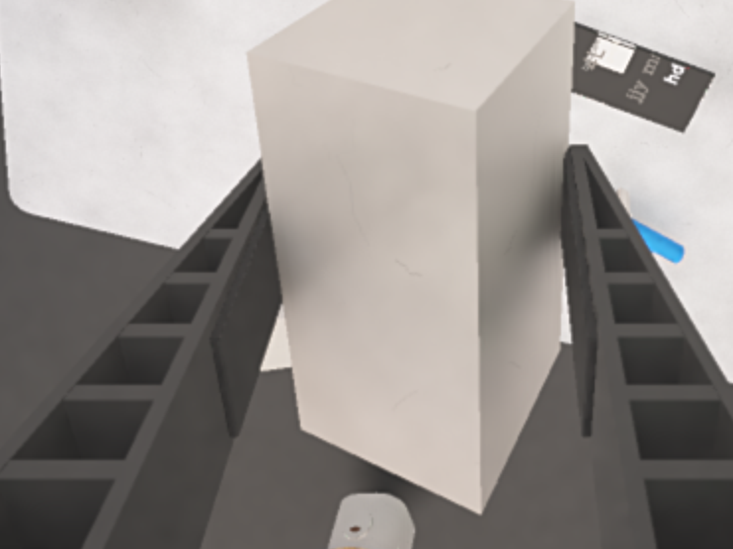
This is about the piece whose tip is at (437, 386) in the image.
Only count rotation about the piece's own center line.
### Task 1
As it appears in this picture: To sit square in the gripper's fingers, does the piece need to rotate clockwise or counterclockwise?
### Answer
Counterclockwise
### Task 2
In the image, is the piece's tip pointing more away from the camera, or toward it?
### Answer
Away
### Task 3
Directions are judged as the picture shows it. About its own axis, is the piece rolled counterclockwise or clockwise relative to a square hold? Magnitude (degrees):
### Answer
Clockwise, 25°
